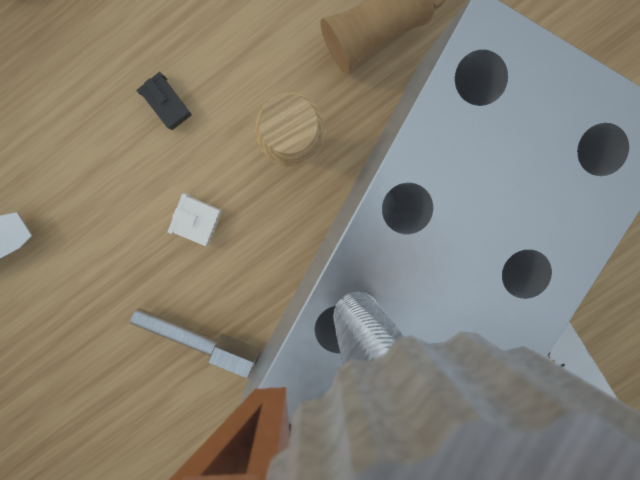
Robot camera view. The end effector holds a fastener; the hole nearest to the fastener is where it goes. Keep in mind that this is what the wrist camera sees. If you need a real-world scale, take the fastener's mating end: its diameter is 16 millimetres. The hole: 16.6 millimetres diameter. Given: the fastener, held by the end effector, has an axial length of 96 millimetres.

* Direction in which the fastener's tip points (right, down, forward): [-0.01, -0.05, 1.00]
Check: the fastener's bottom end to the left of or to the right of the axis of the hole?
Right
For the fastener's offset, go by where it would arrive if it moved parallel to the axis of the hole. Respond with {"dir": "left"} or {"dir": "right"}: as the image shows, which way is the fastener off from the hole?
{"dir": "right"}
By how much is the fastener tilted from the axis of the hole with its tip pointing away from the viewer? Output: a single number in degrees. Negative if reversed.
4
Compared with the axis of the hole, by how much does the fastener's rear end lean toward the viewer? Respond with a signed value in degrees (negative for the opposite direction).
4
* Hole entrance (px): [339, 329]
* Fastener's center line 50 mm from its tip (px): [387, 382]
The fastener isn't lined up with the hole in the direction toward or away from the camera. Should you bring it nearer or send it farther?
Farther
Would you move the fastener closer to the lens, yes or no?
No
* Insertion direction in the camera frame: [-0.01, -0.12, 0.99]
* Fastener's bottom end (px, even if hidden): [357, 314]
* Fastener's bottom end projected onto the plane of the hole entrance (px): [356, 313]
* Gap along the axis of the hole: 1.6 mm
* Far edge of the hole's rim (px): [345, 352]
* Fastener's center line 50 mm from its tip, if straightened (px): [387, 400]
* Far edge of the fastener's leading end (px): [362, 335]
